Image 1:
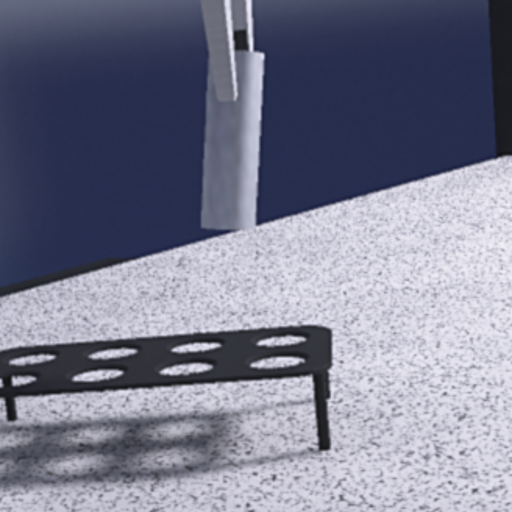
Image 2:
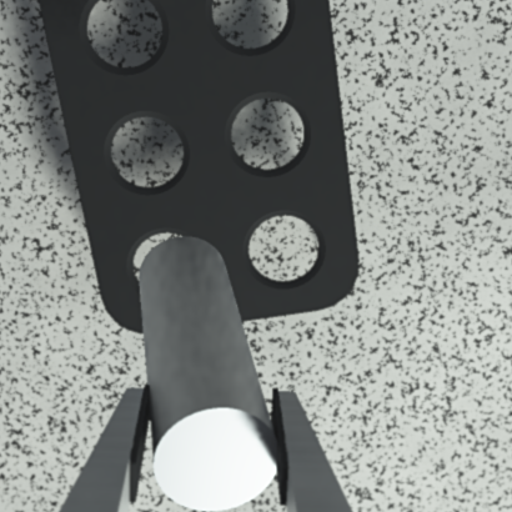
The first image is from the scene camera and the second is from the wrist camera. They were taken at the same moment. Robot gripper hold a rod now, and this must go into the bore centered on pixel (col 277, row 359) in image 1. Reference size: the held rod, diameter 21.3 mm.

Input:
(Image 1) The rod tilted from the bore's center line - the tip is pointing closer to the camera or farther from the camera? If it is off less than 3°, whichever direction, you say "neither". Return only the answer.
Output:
Closer
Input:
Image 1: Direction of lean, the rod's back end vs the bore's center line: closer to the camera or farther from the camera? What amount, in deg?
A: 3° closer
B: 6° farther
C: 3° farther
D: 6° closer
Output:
B
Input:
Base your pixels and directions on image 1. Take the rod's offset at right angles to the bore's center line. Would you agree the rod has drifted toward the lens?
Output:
No
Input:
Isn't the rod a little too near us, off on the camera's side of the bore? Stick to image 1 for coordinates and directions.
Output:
No
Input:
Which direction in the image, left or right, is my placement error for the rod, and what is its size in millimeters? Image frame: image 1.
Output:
Left, 14.5 mm
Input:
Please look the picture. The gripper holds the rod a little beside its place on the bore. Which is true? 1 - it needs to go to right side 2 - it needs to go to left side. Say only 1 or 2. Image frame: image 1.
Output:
1
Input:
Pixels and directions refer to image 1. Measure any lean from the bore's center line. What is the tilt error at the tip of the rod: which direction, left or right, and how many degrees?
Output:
Left, 8°
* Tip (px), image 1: x=227, y=228
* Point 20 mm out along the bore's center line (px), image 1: x=272, y=309
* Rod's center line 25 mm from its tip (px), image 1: x=230, y=164
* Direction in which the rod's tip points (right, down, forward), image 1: [-0.04, 0.99, 0.12]
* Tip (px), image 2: x=182, y=276
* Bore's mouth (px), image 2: x=167, y=267
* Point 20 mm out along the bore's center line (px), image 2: x=163, y=291
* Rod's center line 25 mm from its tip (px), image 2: x=192, y=329
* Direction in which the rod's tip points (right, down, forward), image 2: [-0.13, -0.38, 0.91]
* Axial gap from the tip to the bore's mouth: 0.0520 m
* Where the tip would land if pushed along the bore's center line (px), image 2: x=190, y=215
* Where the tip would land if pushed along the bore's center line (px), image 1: x=240, y=355
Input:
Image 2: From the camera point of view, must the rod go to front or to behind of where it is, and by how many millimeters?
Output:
To behind, 17.6 mm
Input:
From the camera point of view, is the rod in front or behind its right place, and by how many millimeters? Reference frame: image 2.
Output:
In front, 17.6 mm
